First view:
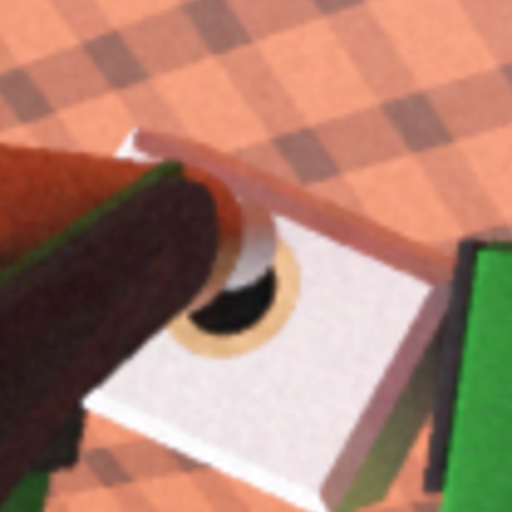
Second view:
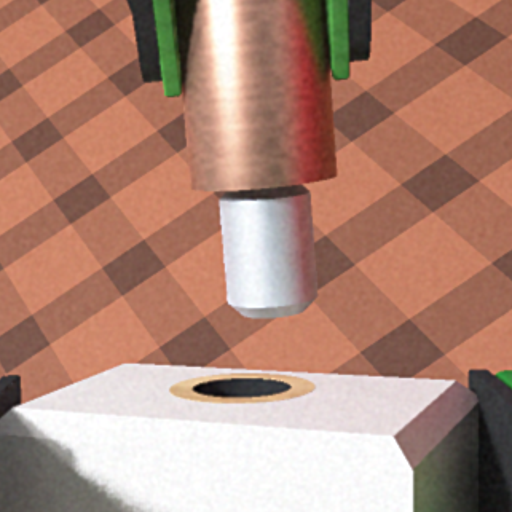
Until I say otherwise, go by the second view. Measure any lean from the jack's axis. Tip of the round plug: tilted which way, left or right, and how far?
3° to the right
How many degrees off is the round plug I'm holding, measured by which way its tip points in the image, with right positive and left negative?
3°
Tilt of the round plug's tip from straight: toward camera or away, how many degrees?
Away, 2°
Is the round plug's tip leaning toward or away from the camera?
It's leaning away from the camera.
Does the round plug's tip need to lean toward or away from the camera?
It needs to lean toward the camera.
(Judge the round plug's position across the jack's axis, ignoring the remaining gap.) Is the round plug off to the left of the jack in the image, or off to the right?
It's off to the right.
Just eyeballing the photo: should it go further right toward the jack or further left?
It should go further left.
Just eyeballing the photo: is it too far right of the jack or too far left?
It's too far right.
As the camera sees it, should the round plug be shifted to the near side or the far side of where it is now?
the near side
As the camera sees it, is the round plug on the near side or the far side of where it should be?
the far side
